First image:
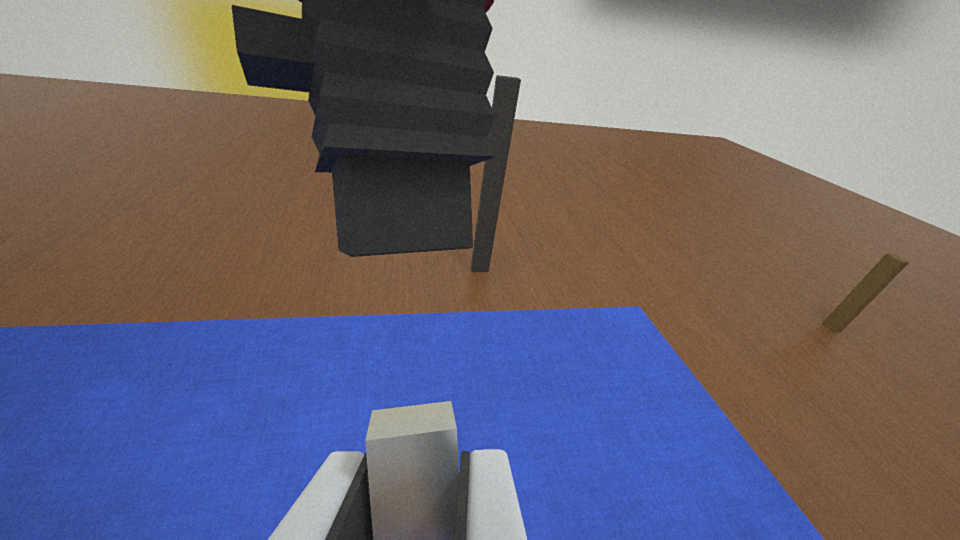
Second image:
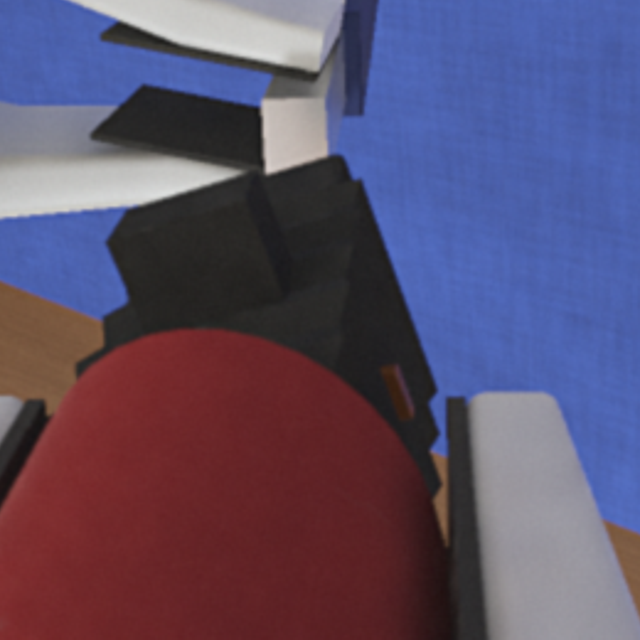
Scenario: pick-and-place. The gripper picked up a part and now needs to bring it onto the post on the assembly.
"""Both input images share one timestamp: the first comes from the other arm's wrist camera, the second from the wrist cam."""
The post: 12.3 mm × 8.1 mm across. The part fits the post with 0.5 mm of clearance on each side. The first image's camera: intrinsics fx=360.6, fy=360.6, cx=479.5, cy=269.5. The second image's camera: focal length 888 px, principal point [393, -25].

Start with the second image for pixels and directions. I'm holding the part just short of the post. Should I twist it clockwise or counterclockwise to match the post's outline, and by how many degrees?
Clockwise, 17 degrees.
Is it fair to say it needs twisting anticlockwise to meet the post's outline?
No
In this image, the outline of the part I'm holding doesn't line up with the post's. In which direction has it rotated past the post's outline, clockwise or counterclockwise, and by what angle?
Counterclockwise, 17°.
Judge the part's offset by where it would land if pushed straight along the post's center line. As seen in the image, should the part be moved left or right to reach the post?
Left
